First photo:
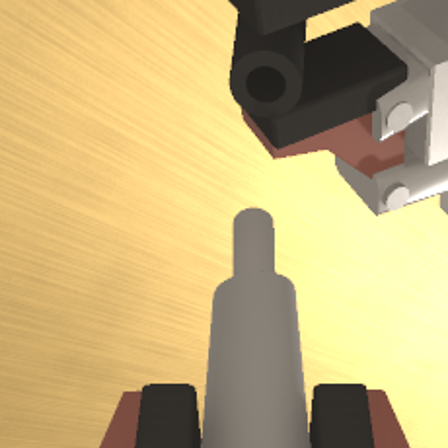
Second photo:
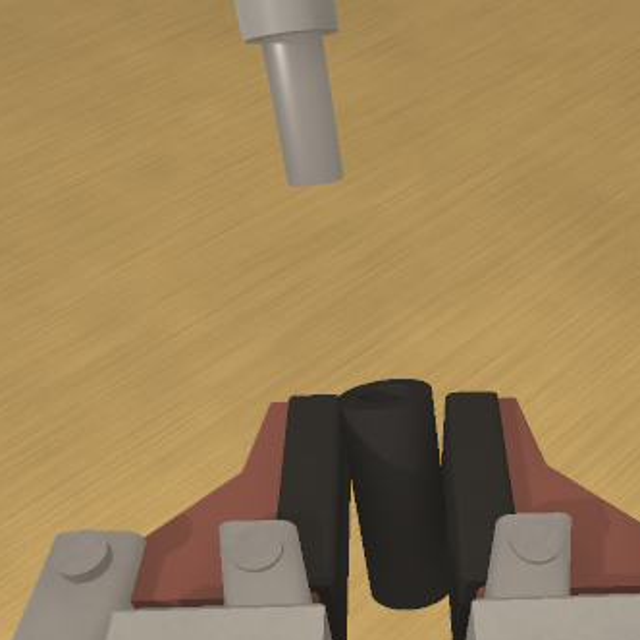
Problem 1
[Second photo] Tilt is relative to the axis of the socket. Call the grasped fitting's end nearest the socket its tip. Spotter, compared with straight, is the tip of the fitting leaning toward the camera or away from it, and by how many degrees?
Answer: Away from the camera, 5°
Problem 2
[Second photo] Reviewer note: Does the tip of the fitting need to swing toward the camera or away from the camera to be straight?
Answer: The tip needs to swing 5° toward the camera.
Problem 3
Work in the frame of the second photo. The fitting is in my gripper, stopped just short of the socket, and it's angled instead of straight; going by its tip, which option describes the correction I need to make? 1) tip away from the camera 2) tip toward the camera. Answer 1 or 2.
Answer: 2
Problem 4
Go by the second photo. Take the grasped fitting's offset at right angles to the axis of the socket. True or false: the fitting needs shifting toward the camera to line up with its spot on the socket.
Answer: True
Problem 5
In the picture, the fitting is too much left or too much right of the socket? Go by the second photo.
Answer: Too much left
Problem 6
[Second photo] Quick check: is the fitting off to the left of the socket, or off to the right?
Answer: It's off to the left.
